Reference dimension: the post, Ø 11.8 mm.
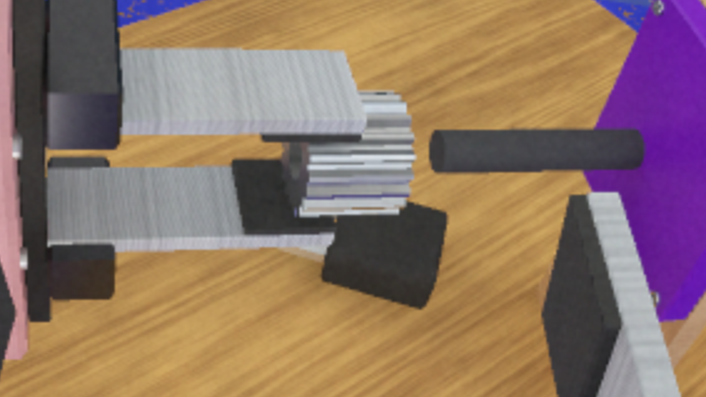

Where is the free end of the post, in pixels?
[437, 151]

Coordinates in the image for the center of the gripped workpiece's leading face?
[393, 152]

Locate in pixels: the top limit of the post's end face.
[436, 129]

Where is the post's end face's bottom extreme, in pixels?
[437, 174]

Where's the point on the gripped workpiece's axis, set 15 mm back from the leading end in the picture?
[331, 153]

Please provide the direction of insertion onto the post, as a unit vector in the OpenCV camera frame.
[0.97, -0.01, 0.26]

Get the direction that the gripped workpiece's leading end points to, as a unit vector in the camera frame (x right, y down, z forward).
[0.97, -0.01, 0.26]

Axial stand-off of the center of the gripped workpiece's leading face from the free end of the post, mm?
21.3 mm

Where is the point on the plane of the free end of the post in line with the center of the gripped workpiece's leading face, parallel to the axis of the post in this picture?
[477, 151]

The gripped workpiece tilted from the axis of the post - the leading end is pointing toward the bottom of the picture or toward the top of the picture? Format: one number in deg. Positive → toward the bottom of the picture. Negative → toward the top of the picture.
0.0

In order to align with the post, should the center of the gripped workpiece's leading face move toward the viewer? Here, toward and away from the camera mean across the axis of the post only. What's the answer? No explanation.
No

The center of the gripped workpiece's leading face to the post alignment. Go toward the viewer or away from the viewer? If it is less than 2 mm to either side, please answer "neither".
Away
